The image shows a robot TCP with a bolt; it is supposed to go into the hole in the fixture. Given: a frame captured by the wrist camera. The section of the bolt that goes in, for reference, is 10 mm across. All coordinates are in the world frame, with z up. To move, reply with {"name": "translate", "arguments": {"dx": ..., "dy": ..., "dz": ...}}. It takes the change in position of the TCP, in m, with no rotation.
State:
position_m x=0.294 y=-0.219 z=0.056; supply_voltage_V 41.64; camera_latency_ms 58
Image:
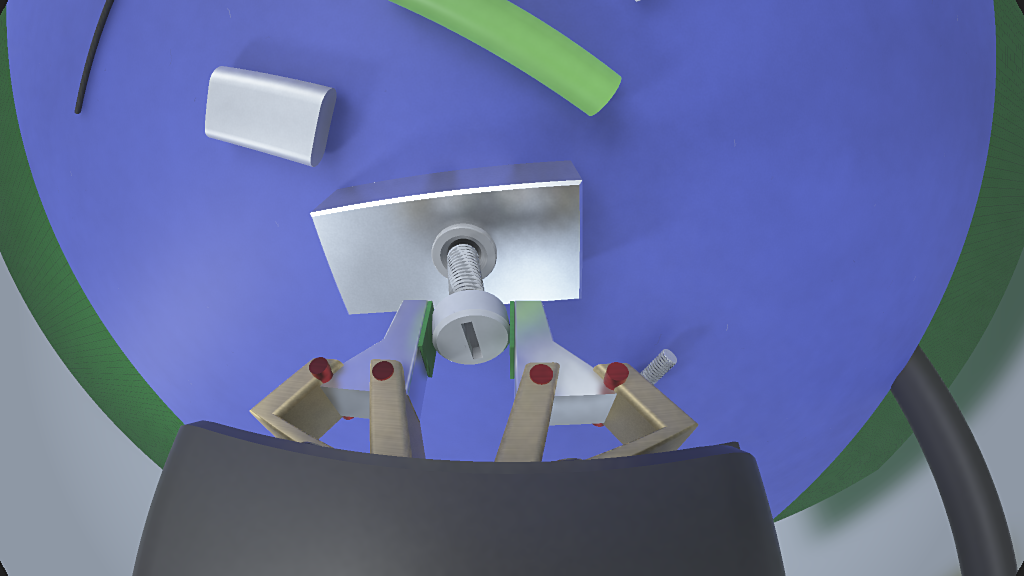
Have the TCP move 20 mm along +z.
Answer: {"name": "translate", "arguments": {"dx": 0.000, "dy": 0.000, "dz": 0.020}}

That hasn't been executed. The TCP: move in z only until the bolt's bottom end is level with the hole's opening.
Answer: {"name": "translate", "arguments": {"dx": 0.000, "dy": 0.000, "dz": -0.002}}
